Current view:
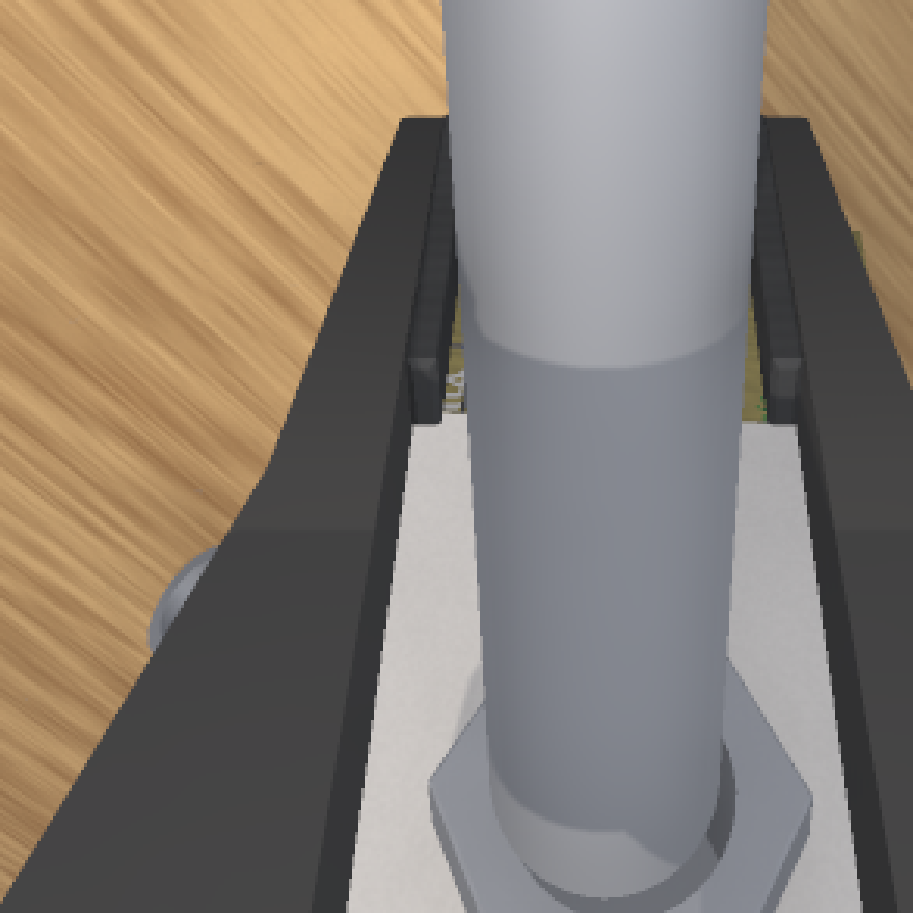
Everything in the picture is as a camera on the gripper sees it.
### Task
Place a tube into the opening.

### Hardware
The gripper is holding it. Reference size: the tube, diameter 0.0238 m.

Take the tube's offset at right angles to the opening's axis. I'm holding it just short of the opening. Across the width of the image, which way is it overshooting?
To the left.
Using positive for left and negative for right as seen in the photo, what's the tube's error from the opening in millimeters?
+1.6 mm
